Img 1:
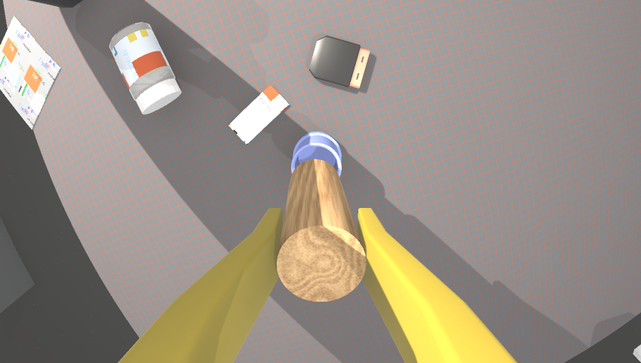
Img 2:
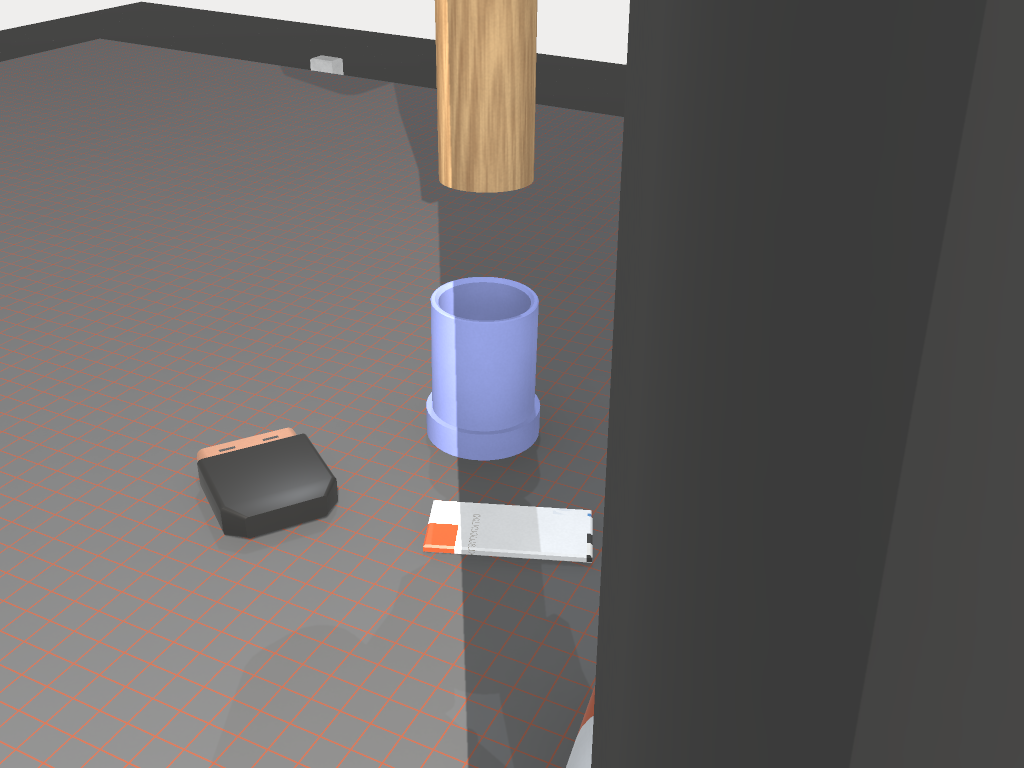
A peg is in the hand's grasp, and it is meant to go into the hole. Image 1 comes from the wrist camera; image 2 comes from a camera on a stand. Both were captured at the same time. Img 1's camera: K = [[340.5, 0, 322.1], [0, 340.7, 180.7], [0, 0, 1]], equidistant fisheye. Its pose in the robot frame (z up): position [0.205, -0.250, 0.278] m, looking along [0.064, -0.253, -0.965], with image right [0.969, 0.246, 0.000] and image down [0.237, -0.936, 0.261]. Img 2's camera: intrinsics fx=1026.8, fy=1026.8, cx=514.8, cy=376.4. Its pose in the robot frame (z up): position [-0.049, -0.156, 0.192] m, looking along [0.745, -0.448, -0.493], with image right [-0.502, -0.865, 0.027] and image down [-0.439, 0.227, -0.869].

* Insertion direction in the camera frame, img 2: [-0.03, 0.87, 0.49]
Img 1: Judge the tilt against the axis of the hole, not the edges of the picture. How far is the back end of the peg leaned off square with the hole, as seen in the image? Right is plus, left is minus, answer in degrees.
2°
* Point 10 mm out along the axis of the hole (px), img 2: (485, 269)
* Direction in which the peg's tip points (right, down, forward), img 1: [-0.04, -0.28, 0.96]
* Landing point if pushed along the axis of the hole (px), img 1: (316, 168)
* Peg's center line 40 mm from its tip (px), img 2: (486, 41)
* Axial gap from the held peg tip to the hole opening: 40.1 mm
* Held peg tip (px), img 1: (315, 183)
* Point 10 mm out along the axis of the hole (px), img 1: (316, 171)
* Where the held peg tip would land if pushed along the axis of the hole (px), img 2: (484, 298)
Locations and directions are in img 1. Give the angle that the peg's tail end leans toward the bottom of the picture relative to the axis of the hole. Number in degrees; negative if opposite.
1
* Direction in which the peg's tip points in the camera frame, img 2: [-0.01, 0.89, 0.45]
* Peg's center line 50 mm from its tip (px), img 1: (317, 217)
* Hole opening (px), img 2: (484, 298)
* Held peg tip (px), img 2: (486, 178)
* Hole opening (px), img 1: (316, 168)
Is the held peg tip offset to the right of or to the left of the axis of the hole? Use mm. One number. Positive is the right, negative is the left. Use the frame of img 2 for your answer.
0.0
